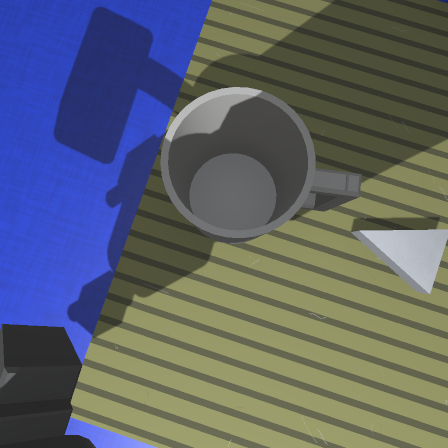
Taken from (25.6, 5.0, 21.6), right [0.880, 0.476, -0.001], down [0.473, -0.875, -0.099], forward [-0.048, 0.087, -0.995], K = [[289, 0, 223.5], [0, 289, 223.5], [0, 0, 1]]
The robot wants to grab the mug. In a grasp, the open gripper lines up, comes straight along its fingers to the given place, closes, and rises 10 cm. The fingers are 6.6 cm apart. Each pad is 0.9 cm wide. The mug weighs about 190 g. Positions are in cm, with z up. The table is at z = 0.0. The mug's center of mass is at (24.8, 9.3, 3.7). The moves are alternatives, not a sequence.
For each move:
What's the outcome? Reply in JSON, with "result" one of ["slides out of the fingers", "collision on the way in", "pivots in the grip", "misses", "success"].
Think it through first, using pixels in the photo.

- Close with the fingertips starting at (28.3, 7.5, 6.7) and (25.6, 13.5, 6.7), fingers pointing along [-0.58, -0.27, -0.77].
Open fingertips: (293, 236) and (298, 113)
Their height above the table: 6.7 cm
Way in: clear.
The fingers overlap it by 1.2 cm from their tips.
Width at the pads: 1.6 cm
Once gripped, the pads press on it head-on.
Weight: about 190 g
Center of mass: (244, 186)
The pads can hold that.
Answer: {"result": "success"}

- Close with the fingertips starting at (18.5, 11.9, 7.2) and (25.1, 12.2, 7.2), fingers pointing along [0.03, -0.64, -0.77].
Open fingertips: (167, 74) and (280, 126)
Their height above the table: 7.2 cm
Way in: a finger hits the mug at (289, 116).
Answer: {"result": "collision on the way in"}

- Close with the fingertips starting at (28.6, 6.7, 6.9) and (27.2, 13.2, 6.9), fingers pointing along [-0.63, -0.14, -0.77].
Open fingertips: (291, 250) and (323, 130)
Their height above the table: 6.9 cm
Way in: clear.
The fingers overlap it by 1.1 cm from their tips.
Width at the pads: 1.1 cm
Once gripped, the pads press on it about 5° from head-on.
Weight: about 190 g
Center of mass: (244, 186)
The pads can hold that.
Answer: {"result": "success"}

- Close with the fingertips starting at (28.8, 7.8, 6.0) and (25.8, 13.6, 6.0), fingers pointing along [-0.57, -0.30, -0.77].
Open fingertips: (300, 236) and (299, 118)
Their height above the table: 6.0 cm
Way in: clear.
The fingers overlap it by 2.1 cm from their tips.
Width at the pads: 1.9 cm
Once gripped, the pads press on it head-on.
Weight: about 190 g
Center of mass: (244, 186)
The pads can hold that.
Answer: {"result": "success"}

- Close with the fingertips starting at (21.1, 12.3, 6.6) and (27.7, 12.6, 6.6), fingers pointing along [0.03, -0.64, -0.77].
Open fingertips: (214, 95) and (325, 146)
Their height above the table: 6.6 cm
Way in: clear.
The fingers overlap it by 0.8 cm from their tips.
They meet a corner or a slope.
That's too steep for friction to hold.
Answer: {"result": "slides out of the fingers"}
